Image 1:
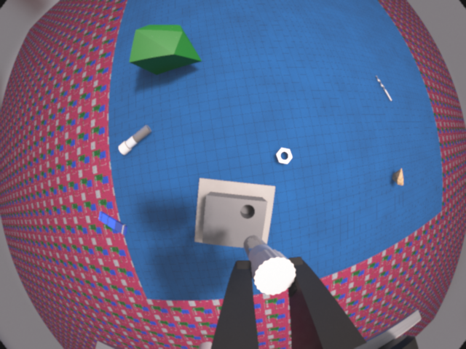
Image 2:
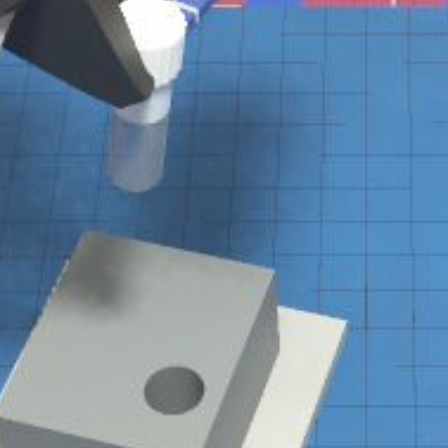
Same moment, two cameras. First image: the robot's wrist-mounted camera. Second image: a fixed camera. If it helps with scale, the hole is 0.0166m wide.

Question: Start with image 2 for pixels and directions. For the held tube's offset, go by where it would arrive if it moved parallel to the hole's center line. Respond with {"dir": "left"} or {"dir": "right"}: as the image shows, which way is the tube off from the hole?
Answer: {"dir": "left"}

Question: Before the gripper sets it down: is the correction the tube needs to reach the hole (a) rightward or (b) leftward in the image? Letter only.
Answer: a

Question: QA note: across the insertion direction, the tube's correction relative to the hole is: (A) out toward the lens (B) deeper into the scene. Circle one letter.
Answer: A

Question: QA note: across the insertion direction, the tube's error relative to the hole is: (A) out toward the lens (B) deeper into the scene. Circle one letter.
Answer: B

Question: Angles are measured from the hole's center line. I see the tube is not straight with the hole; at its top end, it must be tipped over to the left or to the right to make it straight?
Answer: It must be tipped to the left.

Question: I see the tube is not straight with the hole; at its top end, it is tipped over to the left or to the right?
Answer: It is tipped to the right.

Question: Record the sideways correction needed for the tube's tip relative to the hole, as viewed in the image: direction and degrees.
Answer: Right, 8°

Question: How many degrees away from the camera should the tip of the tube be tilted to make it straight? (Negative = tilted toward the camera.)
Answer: -6°

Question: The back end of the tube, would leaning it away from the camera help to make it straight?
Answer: Yes
